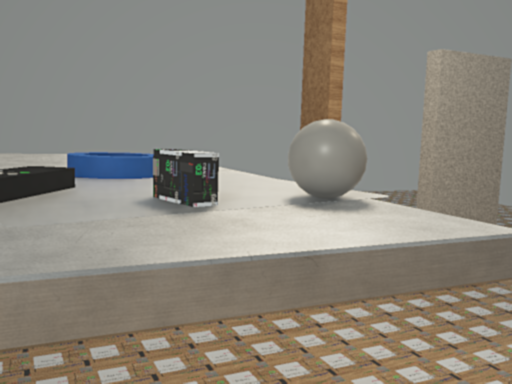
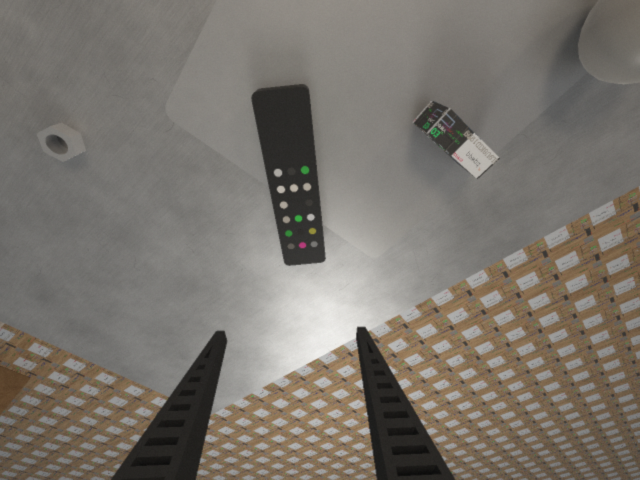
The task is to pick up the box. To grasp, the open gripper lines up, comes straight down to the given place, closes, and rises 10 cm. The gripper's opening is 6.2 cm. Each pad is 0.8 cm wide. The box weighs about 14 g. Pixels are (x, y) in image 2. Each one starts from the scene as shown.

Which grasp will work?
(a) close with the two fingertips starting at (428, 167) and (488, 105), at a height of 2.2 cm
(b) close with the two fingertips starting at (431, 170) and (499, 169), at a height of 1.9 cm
(a)

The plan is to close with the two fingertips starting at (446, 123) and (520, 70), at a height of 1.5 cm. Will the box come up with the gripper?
No

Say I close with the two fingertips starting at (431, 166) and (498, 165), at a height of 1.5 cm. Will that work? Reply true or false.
false

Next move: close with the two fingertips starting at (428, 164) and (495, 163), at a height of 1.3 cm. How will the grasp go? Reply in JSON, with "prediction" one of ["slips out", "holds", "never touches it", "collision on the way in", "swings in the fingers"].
{"prediction": "slips out"}

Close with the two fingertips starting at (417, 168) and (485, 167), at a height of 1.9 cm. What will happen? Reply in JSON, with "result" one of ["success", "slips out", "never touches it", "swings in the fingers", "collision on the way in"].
{"result": "slips out"}

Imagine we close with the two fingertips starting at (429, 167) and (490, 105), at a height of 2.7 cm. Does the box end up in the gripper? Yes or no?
Yes

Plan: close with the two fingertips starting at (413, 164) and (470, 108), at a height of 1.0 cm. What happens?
It's held firmly, and lifts cleanly.

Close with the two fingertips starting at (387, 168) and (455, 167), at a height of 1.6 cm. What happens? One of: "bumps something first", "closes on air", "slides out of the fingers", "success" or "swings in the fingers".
bumps something first

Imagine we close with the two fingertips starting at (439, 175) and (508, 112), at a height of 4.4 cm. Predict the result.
The fingers miss it, and close on air.

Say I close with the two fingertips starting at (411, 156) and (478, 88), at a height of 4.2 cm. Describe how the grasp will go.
The fingers miss it, and close on air.

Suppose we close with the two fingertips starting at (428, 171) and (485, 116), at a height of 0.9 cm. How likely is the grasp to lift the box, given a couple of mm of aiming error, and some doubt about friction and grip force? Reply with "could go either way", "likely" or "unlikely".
likely

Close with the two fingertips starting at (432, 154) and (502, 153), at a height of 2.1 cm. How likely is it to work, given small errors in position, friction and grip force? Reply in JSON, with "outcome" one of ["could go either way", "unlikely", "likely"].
{"outcome": "could go either way"}
